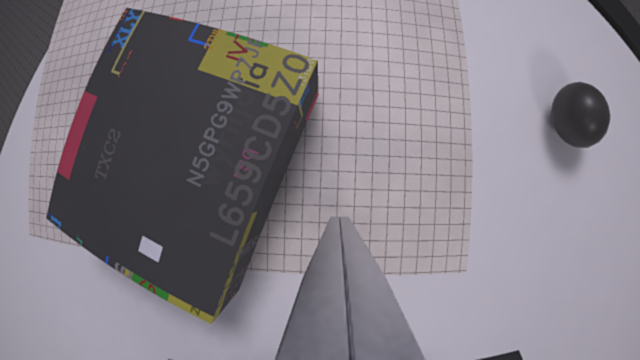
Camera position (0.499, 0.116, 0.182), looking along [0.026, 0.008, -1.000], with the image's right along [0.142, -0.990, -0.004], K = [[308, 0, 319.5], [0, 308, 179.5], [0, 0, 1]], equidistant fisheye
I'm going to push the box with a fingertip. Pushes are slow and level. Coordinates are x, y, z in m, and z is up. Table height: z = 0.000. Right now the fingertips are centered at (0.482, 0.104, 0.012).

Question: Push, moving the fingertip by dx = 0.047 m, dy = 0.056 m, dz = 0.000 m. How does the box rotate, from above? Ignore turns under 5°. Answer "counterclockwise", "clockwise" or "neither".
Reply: counterclockwise
